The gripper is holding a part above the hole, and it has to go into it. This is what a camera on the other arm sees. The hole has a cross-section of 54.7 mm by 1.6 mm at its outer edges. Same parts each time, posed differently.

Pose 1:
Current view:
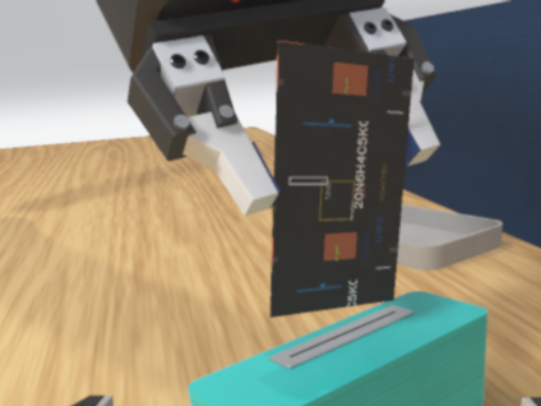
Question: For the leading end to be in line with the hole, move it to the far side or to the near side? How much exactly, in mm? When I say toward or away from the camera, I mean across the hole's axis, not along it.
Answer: far side, 3 mm

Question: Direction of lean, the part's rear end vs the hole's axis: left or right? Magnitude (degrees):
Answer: right, 6.0 degrees

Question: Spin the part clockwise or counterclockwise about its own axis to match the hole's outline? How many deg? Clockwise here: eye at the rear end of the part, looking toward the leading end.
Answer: counterclockwise, 8.3 degrees

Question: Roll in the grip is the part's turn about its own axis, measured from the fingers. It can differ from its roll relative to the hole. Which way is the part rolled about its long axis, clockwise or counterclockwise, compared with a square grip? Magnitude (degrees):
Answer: counterclockwise, 0.2 degrees

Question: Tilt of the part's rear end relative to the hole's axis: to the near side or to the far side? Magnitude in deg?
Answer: far side, 5.5 degrees

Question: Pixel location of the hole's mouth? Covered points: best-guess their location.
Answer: [346, 332]

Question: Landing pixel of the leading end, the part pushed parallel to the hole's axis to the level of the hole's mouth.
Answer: [337, 336]

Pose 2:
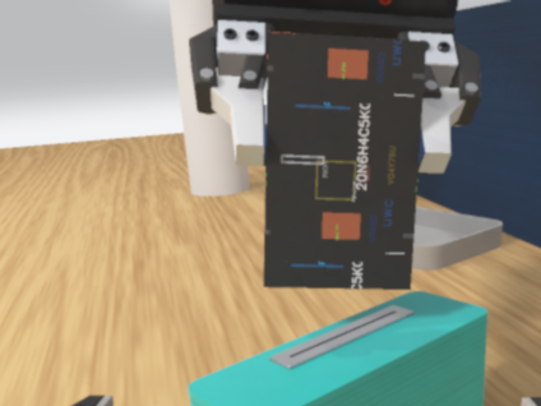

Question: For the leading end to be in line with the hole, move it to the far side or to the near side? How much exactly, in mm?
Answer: near side, 3 mm

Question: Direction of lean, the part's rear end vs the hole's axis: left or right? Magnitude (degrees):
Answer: right, 5.0 degrees

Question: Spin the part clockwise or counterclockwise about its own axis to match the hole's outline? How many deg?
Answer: counterclockwise, 35.9 degrees

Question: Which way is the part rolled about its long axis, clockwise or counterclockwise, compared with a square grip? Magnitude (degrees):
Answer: 0.0 degrees

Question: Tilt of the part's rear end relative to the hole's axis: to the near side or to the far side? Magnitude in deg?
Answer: far side, 10.6 degrees

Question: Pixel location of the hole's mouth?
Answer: [346, 332]

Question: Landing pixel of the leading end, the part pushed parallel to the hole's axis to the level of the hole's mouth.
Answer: [339, 329]

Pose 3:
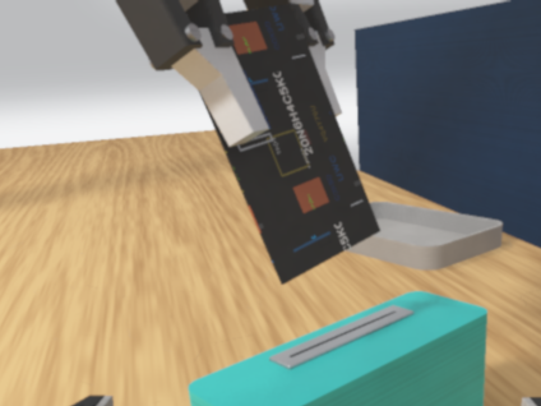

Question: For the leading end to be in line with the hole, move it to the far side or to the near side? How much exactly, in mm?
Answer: far side, 2 mm

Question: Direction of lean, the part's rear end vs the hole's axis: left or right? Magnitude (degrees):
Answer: left, 19.4 degrees

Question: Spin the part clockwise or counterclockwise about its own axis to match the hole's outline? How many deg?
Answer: clockwise, 5.7 degrees

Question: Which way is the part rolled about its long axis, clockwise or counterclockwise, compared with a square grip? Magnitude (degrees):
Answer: clockwise, 14.2 degrees

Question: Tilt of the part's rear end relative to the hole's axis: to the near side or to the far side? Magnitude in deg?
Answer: far side, 9.7 degrees

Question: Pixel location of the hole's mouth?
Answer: [346, 332]

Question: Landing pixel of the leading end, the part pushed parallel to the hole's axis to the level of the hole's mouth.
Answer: [338, 334]

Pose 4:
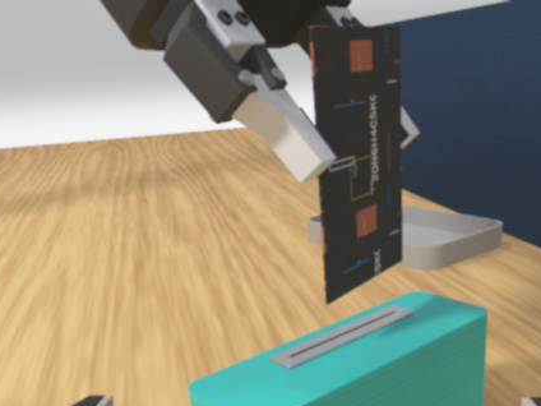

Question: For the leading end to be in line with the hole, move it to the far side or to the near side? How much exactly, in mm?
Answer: near side, 8 mm

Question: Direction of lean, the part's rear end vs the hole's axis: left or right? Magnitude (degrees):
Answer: left, 0.2 degrees

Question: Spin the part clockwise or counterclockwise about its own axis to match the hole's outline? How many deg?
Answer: clockwise, 13.0 degrees

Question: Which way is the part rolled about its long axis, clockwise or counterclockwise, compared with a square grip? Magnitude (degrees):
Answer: clockwise, 3.7 degrees

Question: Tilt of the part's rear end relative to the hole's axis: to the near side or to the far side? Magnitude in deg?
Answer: near side, 0.3 degrees

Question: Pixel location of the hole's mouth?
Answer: [346, 332]

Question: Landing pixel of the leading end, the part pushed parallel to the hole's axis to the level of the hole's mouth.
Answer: [368, 323]

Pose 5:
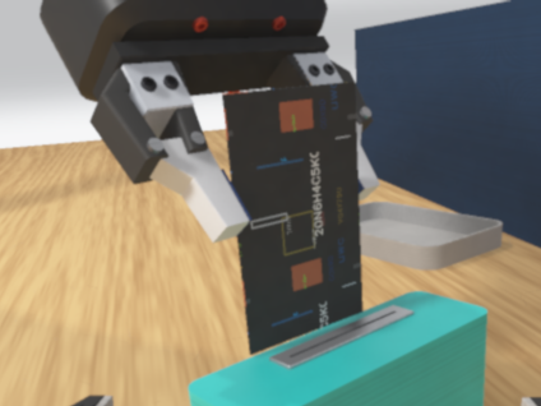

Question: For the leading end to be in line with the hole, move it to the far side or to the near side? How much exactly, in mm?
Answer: near side, 2 mm

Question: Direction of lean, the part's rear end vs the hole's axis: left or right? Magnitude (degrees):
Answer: 0.0 degrees

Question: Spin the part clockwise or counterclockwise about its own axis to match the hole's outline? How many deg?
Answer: counterclockwise, 2.0 degrees

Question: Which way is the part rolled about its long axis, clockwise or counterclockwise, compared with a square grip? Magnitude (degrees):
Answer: clockwise, 5.6 degrees

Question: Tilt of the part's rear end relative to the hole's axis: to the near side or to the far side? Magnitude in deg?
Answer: 0.0 degrees

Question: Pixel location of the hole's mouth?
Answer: [346, 332]

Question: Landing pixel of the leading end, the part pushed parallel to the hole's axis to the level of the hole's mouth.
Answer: [310, 332]

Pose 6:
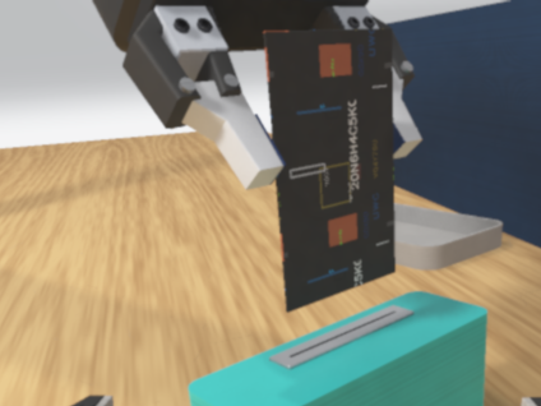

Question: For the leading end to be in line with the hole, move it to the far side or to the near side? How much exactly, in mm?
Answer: 0 mm

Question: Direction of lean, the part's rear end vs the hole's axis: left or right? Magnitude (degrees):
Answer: 0.0 degrees

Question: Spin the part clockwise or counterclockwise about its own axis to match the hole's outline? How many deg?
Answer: 0.0 degrees

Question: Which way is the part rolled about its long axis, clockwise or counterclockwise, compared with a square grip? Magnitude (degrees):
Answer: 0.0 degrees

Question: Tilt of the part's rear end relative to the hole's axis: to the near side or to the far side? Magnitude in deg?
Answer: 0.0 degrees

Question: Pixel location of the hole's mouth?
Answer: [346, 332]

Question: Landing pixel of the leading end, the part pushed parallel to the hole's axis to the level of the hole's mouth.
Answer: [346, 332]
